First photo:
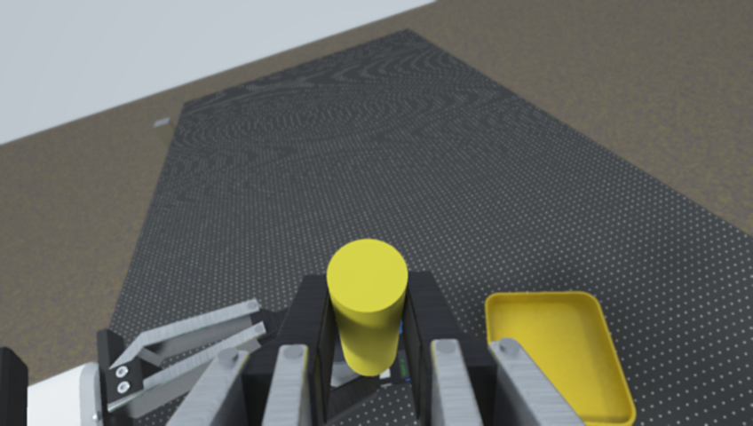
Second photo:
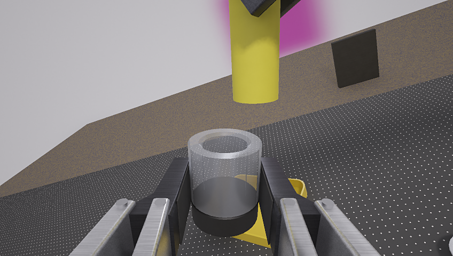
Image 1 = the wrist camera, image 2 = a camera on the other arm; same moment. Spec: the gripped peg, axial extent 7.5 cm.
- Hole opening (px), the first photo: (339, 336)
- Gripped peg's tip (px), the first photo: (370, 348)
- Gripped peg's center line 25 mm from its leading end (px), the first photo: (369, 329)
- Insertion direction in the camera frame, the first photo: [0.00, 0.54, 0.84]
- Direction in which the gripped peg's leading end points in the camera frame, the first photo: [0.00, 0.59, 0.81]
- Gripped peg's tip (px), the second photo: (255, 98)
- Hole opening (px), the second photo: (224, 141)
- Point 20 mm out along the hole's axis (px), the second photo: (224, 105)
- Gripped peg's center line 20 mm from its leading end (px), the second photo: (254, 60)
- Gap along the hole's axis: 21 mm
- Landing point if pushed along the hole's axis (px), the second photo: (253, 134)
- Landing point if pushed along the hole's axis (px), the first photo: (370, 358)

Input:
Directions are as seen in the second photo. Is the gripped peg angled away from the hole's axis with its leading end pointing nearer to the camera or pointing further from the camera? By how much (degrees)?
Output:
1° nearer

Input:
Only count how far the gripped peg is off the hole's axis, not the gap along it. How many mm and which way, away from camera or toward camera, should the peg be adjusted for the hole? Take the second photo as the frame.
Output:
11 mm toward the camera.

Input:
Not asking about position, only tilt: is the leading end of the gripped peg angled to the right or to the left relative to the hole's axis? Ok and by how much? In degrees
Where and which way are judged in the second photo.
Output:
3° right

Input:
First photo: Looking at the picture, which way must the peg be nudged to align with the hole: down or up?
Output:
Up

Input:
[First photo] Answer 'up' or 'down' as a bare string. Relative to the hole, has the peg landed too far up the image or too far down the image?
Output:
down
